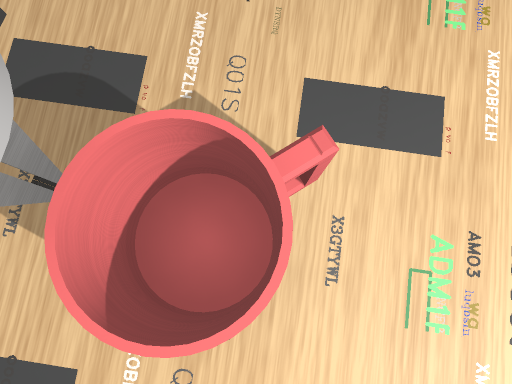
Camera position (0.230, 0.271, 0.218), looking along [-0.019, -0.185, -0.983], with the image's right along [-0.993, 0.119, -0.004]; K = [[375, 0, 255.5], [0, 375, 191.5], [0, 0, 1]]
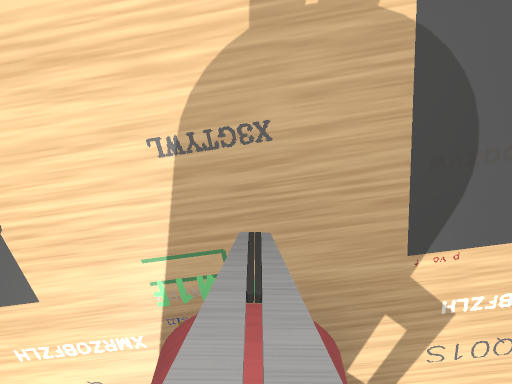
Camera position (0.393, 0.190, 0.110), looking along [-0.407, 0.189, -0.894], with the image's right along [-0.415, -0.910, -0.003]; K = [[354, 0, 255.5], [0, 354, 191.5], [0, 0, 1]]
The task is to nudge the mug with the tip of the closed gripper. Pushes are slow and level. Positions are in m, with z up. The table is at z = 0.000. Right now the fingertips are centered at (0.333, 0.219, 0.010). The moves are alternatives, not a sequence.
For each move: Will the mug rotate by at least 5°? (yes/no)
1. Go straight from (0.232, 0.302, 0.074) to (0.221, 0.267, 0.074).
yes
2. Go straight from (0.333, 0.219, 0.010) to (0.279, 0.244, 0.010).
no
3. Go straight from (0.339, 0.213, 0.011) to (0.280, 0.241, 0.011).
no
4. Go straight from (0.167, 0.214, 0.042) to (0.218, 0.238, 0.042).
no
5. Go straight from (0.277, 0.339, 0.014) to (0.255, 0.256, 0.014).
no
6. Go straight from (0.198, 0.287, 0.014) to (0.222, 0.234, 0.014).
yes
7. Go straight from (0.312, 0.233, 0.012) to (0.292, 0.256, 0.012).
yes
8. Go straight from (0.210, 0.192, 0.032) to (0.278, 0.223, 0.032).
yes
